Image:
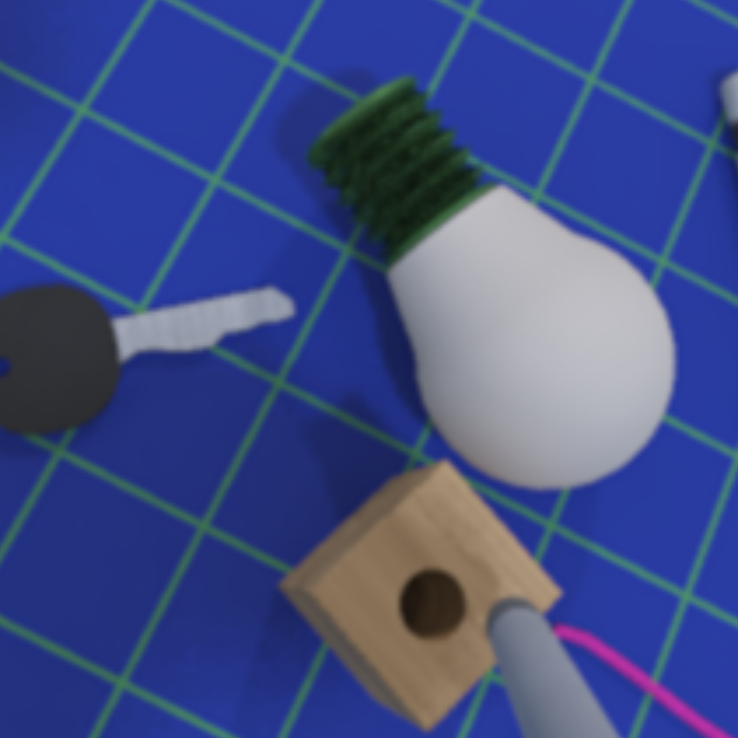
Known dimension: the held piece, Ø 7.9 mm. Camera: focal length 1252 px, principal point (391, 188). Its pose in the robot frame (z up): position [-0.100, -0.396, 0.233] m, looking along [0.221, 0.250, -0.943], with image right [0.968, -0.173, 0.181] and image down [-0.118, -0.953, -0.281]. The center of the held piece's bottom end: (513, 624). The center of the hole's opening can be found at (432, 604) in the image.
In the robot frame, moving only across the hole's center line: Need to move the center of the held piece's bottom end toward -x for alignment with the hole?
Yes
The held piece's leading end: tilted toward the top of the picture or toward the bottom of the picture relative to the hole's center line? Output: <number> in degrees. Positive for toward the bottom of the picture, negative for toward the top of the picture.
-8
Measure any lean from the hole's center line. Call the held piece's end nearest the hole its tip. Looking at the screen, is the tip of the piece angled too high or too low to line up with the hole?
Too high
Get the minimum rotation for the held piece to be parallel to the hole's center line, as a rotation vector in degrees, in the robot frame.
[-6, 12, 0]
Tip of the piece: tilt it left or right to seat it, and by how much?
Left by 10°
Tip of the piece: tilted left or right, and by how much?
Right by 10°
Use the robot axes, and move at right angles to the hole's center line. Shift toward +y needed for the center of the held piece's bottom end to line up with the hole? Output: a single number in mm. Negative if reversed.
3.7
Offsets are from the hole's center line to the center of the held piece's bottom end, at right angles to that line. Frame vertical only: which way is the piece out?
Toward the bottom
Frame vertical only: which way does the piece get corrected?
Toward the top
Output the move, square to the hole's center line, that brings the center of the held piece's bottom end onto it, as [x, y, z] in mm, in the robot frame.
[-8.1, 3.7, 0.0]
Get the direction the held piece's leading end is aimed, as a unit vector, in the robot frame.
[0.20, 0.11, -0.97]
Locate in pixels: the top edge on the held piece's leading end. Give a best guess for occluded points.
(513, 602)
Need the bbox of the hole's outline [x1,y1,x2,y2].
[398, 568, 466, 641]
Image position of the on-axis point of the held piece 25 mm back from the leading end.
(534, 666)
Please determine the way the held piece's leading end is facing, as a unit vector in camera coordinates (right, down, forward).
[0.00, 0.15, 0.99]
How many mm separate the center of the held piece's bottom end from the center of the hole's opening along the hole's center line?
Can't tell exactly from nearly end-on: about 0 to 17 mm. A side view would settle it.
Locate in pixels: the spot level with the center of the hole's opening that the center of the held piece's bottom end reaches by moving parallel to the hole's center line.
(490, 620)
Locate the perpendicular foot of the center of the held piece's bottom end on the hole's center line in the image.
(451, 607)
